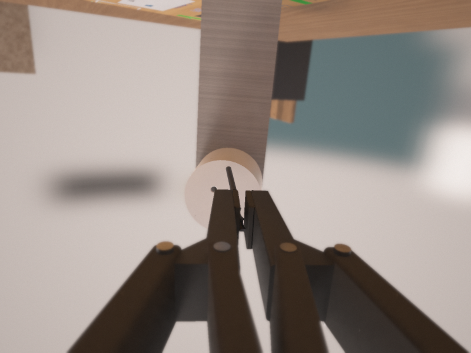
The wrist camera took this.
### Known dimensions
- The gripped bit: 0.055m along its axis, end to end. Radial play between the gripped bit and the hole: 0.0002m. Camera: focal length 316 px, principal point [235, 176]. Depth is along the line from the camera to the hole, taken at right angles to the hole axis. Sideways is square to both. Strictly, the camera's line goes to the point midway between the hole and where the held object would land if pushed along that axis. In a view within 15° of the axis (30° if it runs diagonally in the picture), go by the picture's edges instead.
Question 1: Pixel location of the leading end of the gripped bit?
[228, 168]
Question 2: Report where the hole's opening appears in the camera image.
[213, 189]
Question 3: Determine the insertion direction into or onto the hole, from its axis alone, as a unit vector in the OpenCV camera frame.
[0.09, -0.30, 0.95]
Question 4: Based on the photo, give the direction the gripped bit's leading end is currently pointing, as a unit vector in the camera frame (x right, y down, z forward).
[-0.13, -0.48, 0.87]
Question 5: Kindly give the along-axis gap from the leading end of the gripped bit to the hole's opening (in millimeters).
2.3 mm
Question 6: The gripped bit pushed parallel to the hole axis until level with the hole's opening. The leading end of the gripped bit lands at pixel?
[228, 167]
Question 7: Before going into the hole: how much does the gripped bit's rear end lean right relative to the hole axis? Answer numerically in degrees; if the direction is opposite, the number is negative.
15
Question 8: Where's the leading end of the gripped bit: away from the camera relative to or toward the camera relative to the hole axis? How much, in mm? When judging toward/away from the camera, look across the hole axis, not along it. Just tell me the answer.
toward, 15.9 mm
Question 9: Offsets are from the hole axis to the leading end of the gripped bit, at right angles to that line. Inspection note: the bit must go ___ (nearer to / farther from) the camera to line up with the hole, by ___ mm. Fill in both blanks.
Farther from, 15.9 mm
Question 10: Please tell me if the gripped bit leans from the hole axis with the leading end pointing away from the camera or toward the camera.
toward
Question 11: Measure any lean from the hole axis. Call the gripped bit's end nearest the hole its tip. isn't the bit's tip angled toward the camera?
yes
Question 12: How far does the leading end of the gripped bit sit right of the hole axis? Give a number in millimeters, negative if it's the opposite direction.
3.0
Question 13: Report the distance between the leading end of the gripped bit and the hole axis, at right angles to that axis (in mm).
16.1 mm
